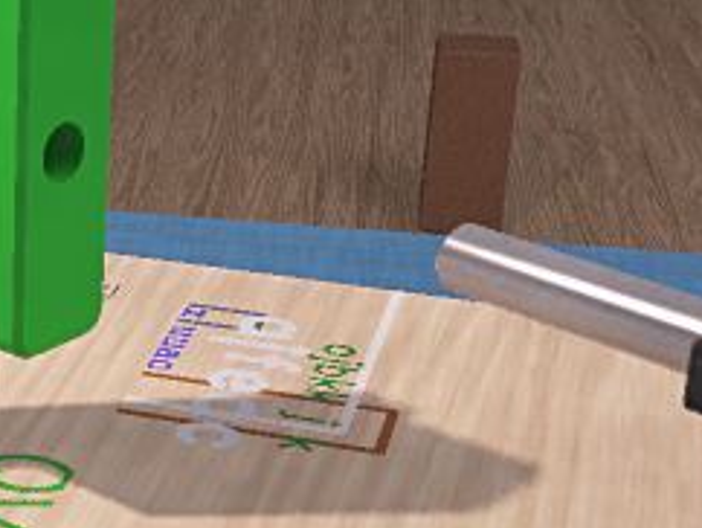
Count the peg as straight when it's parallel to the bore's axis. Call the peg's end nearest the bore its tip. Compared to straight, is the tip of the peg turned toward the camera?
No
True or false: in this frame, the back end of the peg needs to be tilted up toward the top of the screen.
True
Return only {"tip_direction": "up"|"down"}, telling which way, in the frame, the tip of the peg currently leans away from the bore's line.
{"tip_direction": "up"}
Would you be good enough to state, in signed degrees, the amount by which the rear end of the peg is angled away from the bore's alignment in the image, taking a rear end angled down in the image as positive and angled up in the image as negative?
+3°
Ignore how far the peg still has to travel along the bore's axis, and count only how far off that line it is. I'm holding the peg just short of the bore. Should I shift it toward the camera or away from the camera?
I should shift it toward the camera.
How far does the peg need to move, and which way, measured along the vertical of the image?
1 mm toward the bottom
